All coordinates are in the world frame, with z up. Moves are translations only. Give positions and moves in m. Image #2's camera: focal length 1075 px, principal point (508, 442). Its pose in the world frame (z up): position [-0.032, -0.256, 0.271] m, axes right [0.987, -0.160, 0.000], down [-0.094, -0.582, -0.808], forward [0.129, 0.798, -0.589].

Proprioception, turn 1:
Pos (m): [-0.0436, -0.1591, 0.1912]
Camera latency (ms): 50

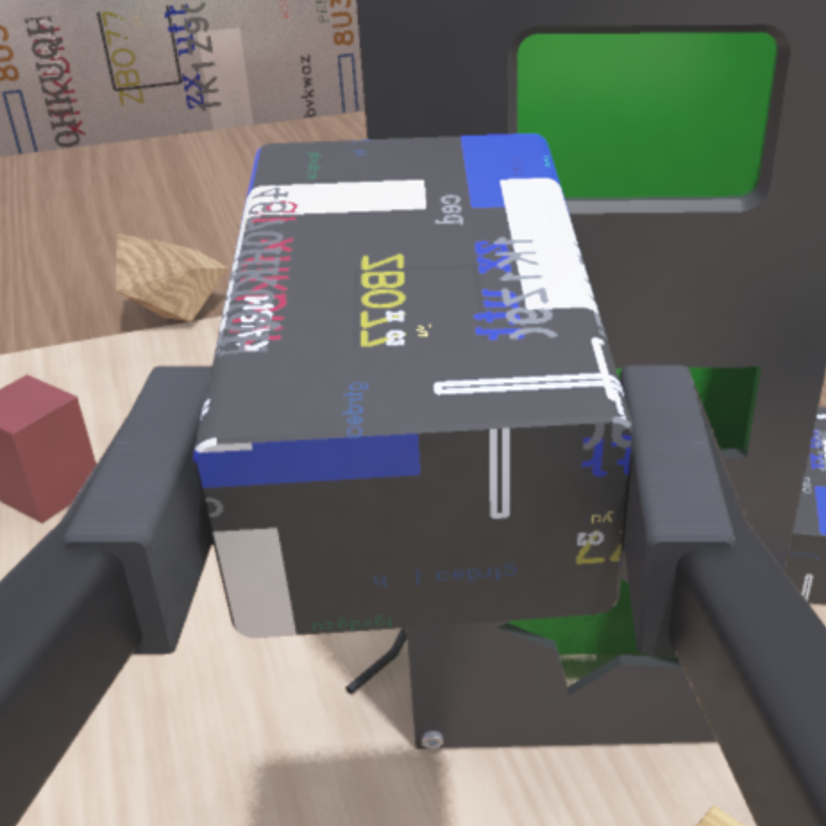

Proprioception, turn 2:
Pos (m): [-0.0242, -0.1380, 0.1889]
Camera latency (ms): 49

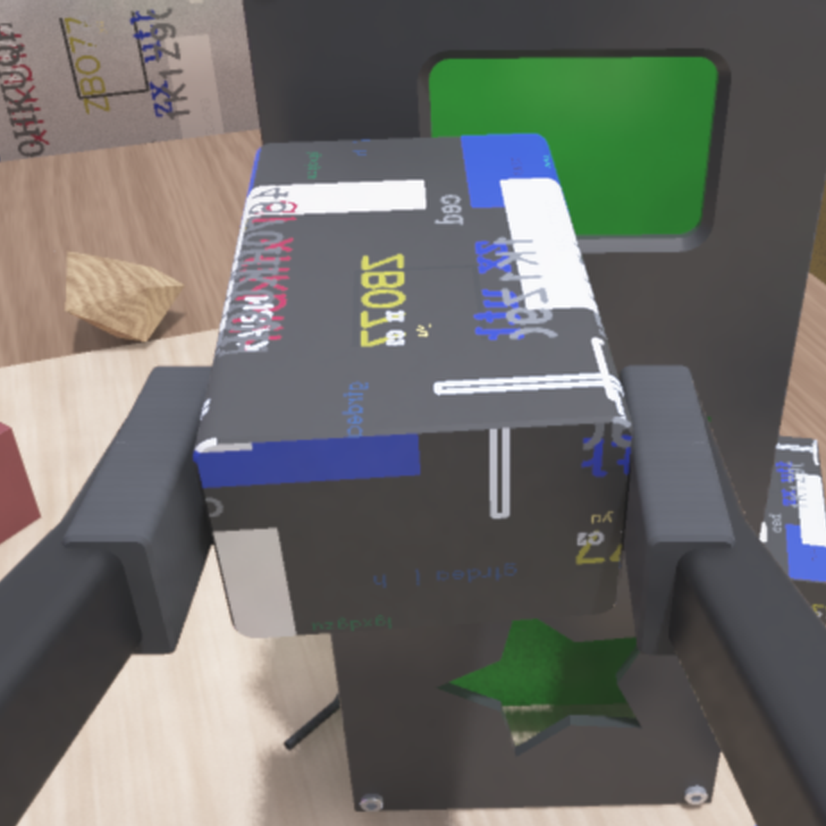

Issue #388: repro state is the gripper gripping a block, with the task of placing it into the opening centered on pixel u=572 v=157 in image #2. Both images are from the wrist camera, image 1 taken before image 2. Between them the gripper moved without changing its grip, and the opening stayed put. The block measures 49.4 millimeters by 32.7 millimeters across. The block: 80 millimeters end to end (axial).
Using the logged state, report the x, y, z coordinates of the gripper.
[-0.0242, -0.1380, 0.1889]
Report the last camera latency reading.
49 ms
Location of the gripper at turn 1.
[-0.0436, -0.1591, 0.1912]
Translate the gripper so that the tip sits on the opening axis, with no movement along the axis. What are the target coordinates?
[0.0054, -0.1420, 0.1963]
